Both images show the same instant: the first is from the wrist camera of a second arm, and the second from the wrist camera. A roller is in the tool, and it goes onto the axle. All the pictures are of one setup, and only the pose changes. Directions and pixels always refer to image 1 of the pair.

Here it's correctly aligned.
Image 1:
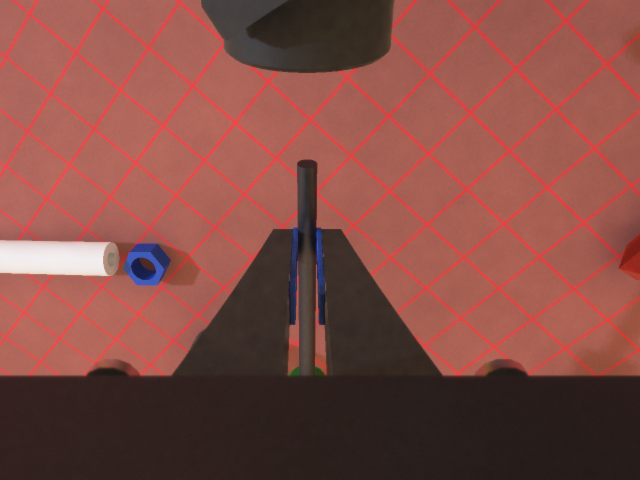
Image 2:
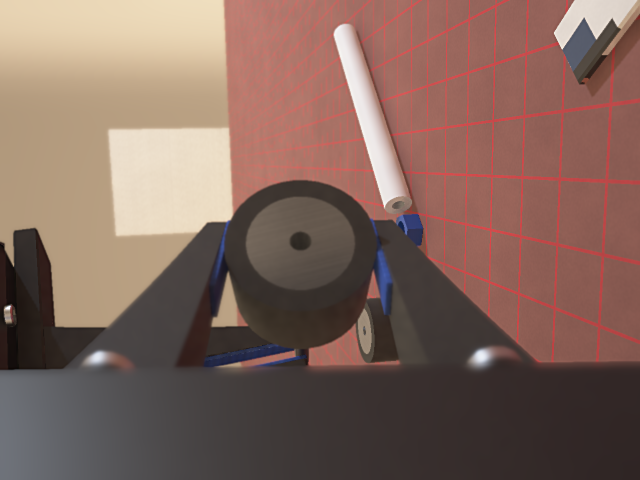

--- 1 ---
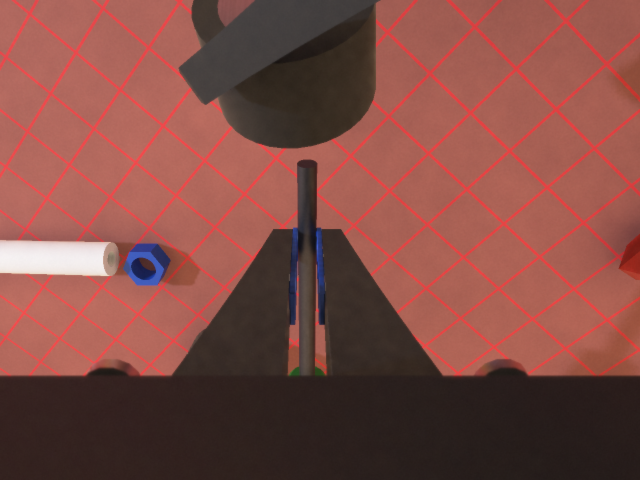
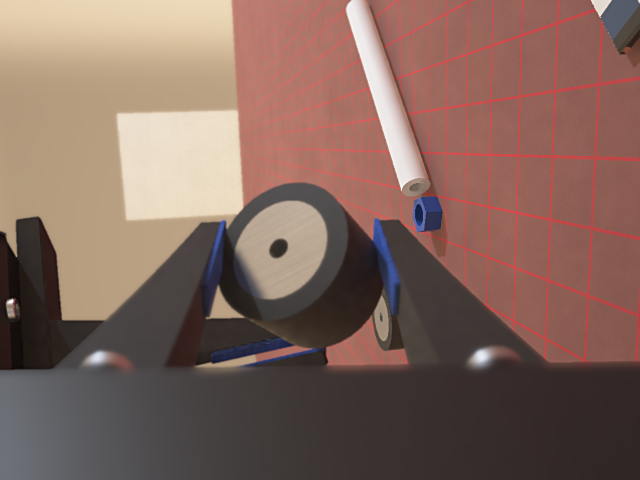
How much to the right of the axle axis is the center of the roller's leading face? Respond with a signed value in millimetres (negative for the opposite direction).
-1.7

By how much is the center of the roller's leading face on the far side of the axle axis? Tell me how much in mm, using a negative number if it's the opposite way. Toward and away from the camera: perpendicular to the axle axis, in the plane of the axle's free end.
1.4

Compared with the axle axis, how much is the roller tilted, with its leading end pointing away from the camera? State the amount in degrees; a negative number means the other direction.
26

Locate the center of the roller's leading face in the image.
[297, 90]

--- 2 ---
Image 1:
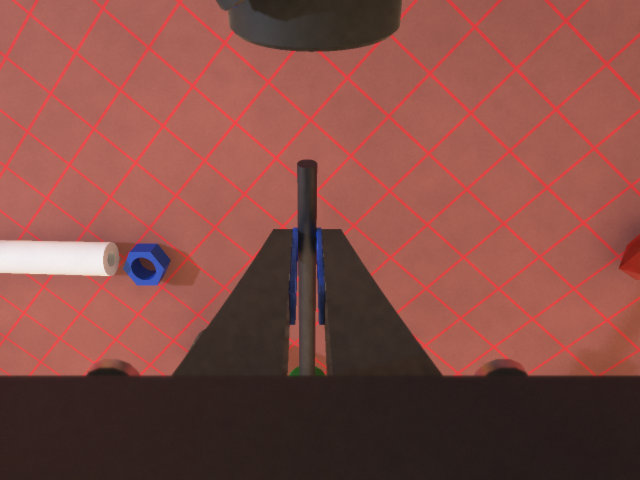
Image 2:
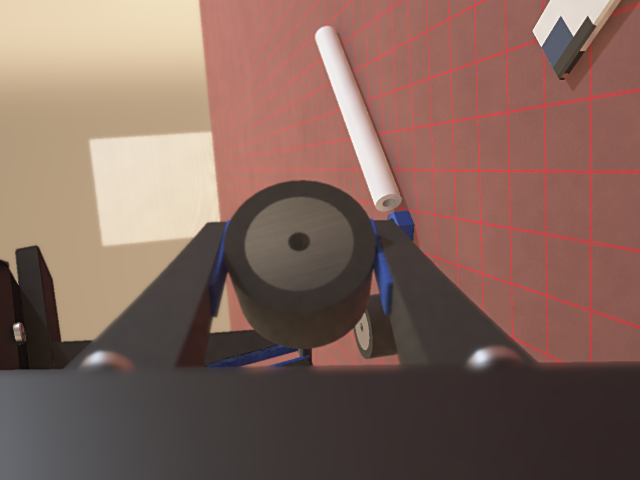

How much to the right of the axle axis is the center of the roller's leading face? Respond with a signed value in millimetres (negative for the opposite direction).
1.2

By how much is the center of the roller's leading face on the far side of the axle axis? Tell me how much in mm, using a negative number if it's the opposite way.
-0.3

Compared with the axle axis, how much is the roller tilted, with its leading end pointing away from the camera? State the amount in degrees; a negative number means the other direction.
2

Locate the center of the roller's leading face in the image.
[314, 26]

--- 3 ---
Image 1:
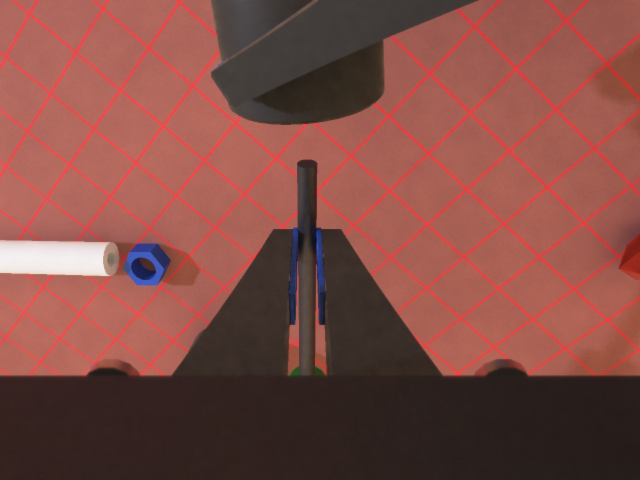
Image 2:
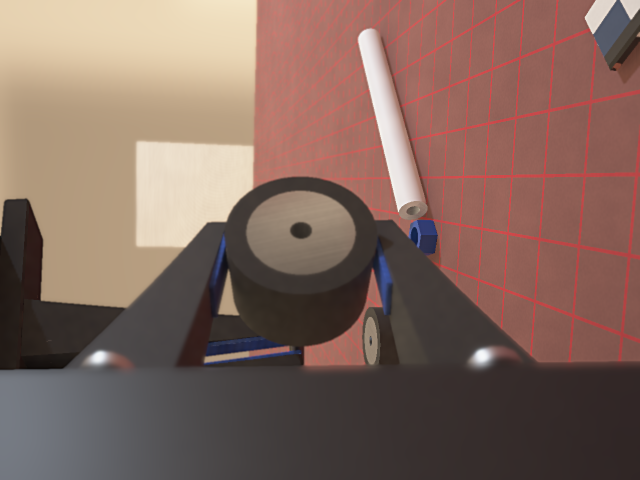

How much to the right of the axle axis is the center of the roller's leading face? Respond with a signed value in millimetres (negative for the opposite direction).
-0.2

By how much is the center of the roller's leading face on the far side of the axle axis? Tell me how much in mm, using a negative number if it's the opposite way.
1.0

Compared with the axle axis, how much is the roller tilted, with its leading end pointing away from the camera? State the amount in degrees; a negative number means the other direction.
-2

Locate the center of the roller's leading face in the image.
[306, 98]

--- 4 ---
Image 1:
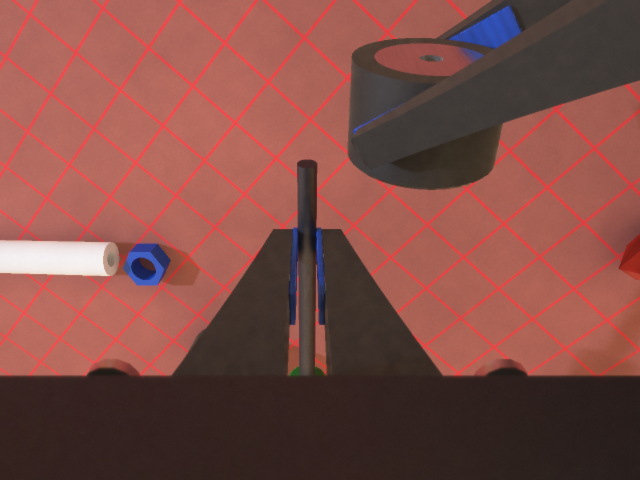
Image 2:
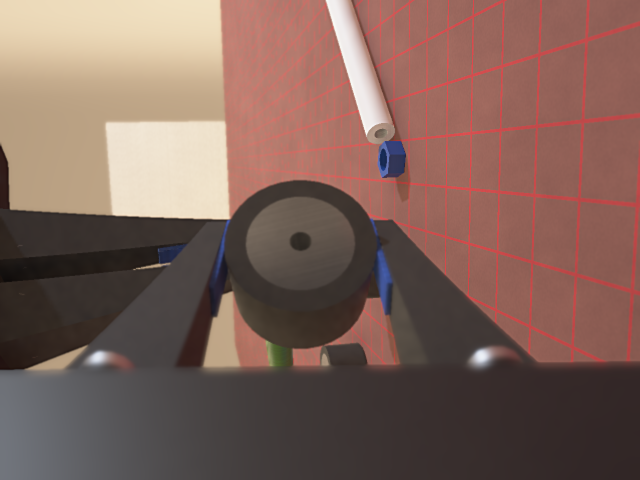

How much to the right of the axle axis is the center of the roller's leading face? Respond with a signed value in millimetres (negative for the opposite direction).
21.2

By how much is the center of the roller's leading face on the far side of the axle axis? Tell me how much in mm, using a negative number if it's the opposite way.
4.7

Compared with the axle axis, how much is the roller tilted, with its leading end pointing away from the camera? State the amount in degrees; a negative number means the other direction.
0

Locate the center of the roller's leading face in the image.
[419, 157]

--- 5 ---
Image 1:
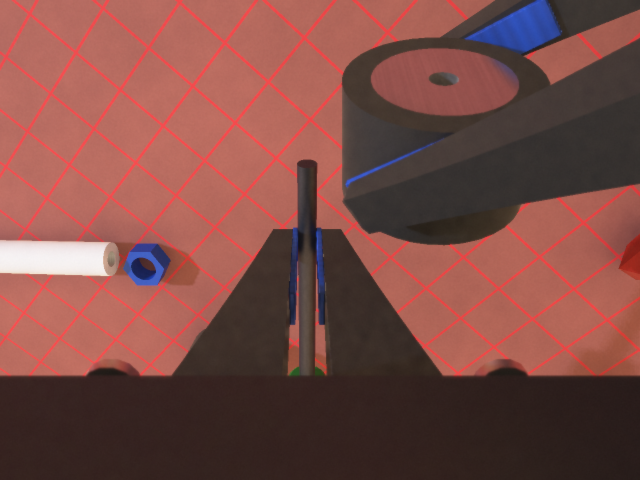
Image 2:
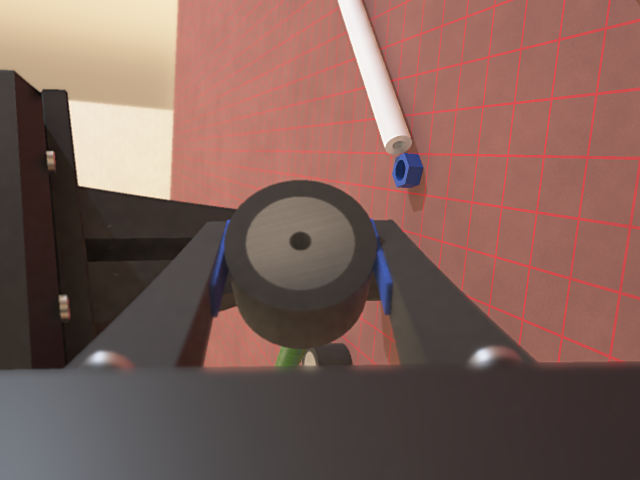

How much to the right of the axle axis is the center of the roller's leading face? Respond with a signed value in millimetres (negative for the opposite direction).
21.3

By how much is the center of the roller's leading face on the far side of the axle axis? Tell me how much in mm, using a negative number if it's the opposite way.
-15.8

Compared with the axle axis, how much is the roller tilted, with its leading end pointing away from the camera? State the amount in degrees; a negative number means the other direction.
9

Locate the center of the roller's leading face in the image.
[429, 189]
